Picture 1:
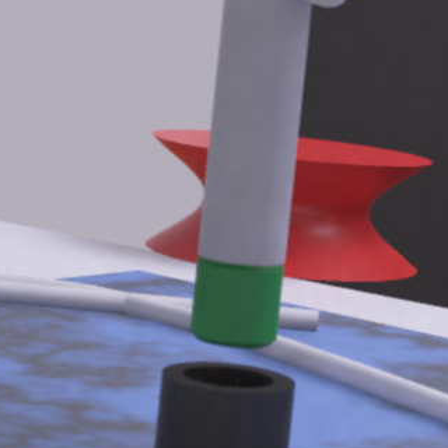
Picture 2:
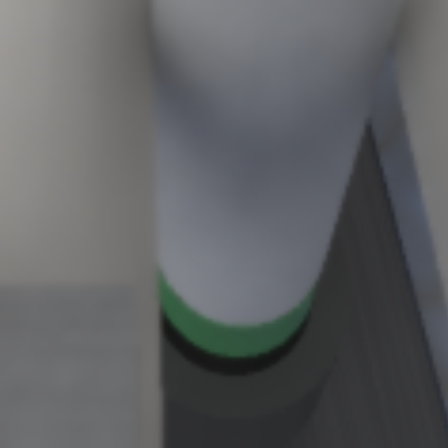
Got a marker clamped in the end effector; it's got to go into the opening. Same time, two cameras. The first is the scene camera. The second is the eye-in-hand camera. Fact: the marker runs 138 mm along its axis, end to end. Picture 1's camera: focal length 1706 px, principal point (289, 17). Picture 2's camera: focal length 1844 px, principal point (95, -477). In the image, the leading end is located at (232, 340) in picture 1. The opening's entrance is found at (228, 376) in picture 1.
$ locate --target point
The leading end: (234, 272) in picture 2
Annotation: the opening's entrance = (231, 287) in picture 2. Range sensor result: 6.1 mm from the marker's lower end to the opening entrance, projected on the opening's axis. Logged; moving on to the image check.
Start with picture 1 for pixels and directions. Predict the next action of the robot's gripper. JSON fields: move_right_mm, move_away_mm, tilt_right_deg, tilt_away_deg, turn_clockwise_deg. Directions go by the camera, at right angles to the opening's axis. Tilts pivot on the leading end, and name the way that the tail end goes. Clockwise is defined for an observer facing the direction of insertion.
{"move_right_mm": 0.0, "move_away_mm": -0.1, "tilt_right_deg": 0, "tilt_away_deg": 0, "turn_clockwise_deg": 0}
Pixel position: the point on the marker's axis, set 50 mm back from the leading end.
(263, 41)
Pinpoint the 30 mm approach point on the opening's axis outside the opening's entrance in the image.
(247, 197)
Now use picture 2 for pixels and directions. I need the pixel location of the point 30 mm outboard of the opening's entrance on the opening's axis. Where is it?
(244, 202)
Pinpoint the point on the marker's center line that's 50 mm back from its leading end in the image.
(259, 98)
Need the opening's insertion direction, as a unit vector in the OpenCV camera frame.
[0.03, 0.57, 0.82]
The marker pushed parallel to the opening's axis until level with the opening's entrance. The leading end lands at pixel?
(232, 287)
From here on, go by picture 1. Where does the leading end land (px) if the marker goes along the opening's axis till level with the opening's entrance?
(228, 376)
